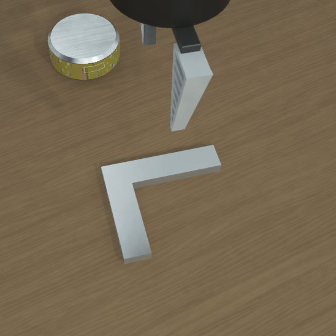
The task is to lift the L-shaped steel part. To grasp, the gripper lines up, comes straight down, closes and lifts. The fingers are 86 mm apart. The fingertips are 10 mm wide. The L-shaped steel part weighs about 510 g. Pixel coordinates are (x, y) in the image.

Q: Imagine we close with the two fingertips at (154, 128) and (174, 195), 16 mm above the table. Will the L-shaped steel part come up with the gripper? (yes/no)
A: no
